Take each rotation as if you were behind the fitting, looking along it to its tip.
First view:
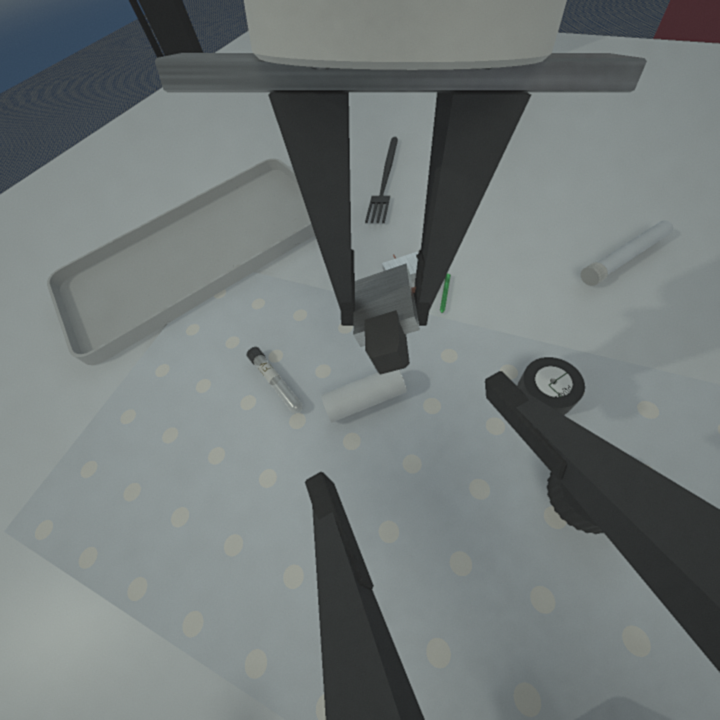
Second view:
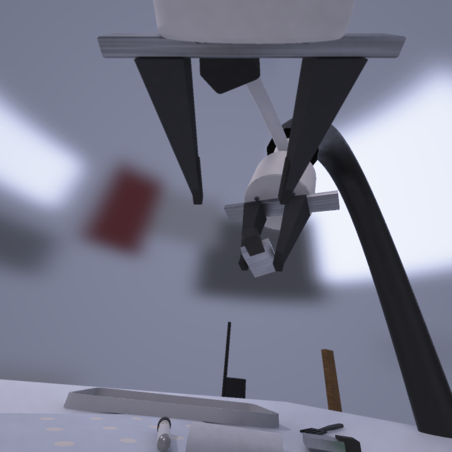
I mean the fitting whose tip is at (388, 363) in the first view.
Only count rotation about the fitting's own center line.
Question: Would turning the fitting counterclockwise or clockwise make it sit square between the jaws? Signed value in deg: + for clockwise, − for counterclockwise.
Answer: -22
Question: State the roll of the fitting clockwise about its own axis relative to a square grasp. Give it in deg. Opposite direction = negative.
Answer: 22
